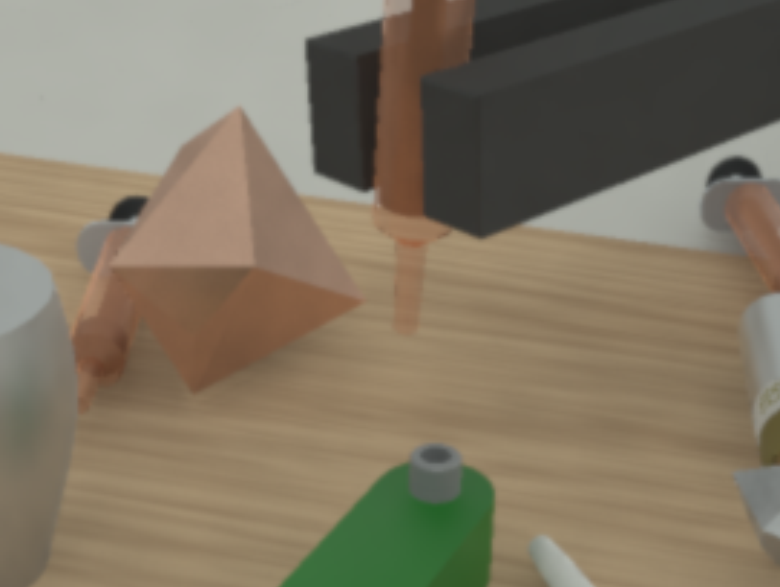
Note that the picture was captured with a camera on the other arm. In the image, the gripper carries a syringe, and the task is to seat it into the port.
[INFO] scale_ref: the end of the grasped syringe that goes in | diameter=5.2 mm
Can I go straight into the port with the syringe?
No. Swing the syringe's tail end 3 degrees to the left, pivoting on its bottom. Shift the syringe 5.7 mm to the right and 1.1 mm toward the viewer. Then slide it straight in.
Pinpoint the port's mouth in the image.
[435, 455]
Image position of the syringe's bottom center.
[405, 328]
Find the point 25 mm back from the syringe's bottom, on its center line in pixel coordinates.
[415, 189]
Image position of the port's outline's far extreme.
[435, 447]
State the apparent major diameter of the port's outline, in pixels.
31
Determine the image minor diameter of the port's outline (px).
16
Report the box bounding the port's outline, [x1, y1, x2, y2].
[420, 447, 451, 463]
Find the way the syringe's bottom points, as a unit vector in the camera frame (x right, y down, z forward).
[-0.09, 0.80, 0.60]
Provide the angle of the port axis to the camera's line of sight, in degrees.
58
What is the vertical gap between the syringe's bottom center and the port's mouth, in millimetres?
24.4
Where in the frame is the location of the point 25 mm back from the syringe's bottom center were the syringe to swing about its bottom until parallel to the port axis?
[407, 188]
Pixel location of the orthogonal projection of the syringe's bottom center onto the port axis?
[439, 332]
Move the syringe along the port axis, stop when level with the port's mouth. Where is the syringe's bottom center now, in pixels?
[403, 451]
